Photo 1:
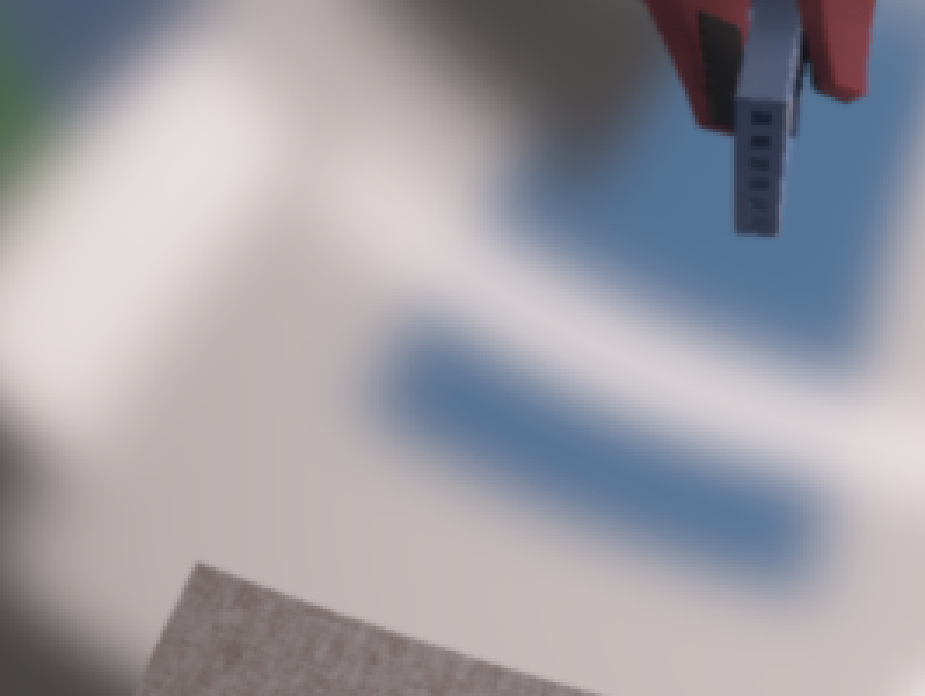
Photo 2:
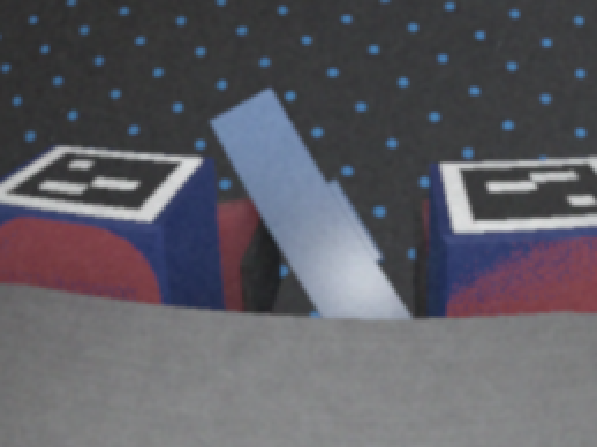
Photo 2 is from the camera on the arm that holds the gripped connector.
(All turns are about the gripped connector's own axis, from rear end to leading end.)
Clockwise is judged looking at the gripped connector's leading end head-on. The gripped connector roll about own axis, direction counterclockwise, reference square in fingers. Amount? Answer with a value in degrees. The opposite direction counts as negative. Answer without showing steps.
-31.9

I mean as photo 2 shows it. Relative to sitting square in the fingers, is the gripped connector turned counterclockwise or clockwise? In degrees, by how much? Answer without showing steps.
31.9° counterclockwise

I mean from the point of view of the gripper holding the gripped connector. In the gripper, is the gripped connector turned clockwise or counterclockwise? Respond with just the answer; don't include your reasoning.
Counterclockwise
